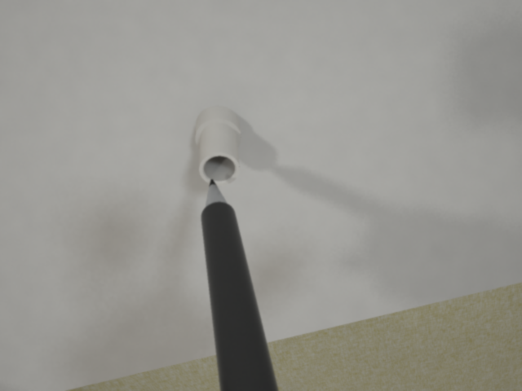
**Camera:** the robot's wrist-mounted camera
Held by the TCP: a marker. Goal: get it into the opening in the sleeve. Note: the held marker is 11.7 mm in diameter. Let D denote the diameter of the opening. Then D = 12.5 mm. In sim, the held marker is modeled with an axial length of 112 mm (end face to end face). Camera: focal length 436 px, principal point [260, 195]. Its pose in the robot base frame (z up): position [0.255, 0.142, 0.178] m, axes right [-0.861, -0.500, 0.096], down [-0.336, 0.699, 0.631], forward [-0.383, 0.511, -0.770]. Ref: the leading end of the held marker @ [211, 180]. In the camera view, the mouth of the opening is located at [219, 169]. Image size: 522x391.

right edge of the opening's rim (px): [235, 169]
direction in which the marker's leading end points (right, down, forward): [-0.18, -0.49, 0.85]
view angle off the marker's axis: 28°
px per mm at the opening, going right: 2.5
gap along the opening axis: 6.7 mm
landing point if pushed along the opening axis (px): [211, 170]
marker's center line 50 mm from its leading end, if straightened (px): [213, 280]
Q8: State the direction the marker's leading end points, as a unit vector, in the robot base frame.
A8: [-0.01, 0.18, -0.98]
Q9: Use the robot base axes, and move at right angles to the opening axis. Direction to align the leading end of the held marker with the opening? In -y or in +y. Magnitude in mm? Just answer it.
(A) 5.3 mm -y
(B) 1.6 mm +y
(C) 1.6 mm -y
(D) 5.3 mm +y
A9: C
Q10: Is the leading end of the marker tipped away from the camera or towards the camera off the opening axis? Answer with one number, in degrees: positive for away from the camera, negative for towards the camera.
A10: 10
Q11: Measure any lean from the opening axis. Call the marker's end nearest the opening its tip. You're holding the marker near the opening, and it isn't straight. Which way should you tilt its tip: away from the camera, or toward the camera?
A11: toward
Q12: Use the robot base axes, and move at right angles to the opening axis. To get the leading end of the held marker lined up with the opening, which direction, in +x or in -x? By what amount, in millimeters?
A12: -x, 2.7 mm
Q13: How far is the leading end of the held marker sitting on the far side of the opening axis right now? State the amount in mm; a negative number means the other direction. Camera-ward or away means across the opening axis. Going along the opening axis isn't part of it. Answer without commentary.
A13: 0.2
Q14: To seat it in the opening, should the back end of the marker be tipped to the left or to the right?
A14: left
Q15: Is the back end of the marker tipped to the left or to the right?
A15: right
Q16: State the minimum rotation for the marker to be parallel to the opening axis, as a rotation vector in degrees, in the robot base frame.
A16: [-11, -1, 0]
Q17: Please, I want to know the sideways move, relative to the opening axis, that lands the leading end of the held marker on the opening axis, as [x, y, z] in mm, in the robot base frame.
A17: [-2.7, -1.6, 0.0]
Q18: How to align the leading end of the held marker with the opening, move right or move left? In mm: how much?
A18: right, 3.1 mm
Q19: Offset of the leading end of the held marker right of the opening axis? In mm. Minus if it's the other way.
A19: -3.1
